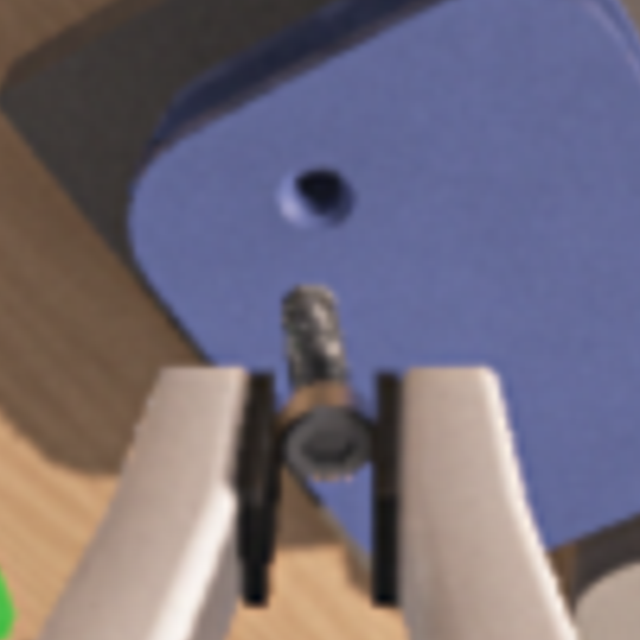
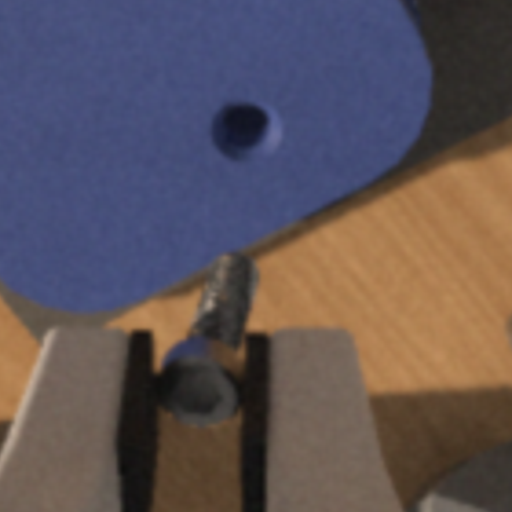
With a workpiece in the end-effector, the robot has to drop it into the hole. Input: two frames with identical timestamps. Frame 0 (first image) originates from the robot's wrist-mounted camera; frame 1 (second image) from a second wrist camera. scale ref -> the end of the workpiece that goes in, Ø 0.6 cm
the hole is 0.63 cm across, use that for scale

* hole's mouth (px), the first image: (316, 197)
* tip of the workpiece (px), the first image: (307, 305)
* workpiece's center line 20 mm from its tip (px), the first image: (325, 421)
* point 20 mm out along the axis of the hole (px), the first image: (303, 287)
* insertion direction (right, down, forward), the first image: [0.08, -0.63, 0.77]
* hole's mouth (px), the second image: (246, 130)
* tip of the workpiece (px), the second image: (235, 272)
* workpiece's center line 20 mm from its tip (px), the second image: (204, 373)
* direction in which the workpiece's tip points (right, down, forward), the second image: [0.19, -0.61, 0.77]
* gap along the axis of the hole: 28.2 mm
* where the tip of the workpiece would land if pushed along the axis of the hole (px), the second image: (236, 151)
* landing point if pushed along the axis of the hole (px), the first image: (326, 176)
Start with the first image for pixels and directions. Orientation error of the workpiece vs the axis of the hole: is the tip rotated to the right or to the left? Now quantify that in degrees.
left, 9°
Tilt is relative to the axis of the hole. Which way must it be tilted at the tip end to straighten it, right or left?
right
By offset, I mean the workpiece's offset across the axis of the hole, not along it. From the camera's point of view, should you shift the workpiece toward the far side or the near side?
The far side
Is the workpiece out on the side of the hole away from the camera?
No
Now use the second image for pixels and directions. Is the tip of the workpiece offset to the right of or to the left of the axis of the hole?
left
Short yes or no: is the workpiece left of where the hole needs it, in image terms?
Yes
